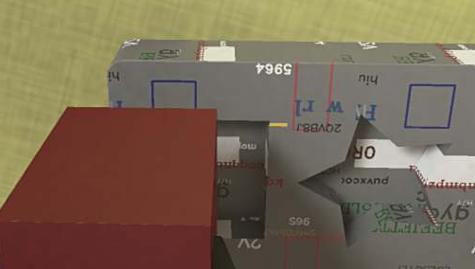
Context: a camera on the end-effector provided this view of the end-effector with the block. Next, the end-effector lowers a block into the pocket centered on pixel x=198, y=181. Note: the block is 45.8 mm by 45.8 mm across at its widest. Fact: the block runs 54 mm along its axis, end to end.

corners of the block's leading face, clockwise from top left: [67, 106], [217, 108], [217, 235], [79, 231]
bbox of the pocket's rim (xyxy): [128, 118, 269, 239]
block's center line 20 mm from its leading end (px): [134, 213]
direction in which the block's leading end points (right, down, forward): [0.04, -0.31, 0.95]
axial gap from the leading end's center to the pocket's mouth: 21.5 mm
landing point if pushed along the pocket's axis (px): [153, 139]
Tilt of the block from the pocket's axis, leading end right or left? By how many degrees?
0.7 degrees right
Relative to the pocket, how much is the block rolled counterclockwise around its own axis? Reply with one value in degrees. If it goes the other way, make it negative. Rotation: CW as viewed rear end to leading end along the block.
0.6
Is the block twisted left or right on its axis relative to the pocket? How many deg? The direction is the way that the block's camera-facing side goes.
0.6 degrees left
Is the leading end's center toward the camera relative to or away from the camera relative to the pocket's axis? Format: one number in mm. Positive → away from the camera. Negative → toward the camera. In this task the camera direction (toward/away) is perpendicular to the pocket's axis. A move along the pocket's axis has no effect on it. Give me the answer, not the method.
-14.1
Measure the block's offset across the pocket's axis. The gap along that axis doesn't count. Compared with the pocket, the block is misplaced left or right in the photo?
Left
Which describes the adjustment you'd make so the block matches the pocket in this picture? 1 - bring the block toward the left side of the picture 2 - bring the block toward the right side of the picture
2
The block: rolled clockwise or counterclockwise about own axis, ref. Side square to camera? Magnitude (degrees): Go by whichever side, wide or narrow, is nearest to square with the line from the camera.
15.6 degrees counterclockwise
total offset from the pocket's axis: 23.2 mm
